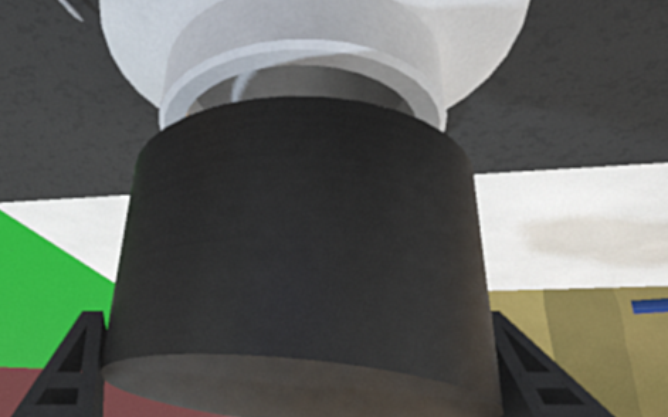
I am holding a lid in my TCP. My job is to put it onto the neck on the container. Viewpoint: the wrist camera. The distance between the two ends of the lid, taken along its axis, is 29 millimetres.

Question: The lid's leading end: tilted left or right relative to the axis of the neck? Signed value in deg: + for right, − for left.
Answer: 0
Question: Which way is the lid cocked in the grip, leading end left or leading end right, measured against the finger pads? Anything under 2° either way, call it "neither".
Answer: right
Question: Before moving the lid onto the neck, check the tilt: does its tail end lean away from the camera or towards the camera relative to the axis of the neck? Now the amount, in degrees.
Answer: 0°
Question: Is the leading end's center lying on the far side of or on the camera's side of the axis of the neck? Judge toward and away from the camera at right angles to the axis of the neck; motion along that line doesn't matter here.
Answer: camera's side
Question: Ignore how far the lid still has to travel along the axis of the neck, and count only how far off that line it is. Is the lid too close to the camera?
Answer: Yes.
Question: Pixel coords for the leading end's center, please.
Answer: (294, 191)
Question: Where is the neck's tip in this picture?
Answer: (295, 137)
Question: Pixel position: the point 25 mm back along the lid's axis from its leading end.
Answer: (288, 369)
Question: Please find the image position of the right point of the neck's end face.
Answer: (436, 139)
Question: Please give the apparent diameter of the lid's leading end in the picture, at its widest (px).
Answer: 338 px
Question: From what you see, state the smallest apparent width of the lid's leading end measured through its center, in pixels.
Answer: 158 px
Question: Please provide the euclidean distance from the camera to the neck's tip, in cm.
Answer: 9.3 cm
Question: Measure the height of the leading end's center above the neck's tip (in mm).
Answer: 9 mm
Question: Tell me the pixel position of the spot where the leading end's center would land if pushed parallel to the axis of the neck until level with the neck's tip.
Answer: (295, 135)
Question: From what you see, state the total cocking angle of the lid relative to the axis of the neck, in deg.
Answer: 0°
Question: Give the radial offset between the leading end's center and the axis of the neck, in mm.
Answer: 1 mm
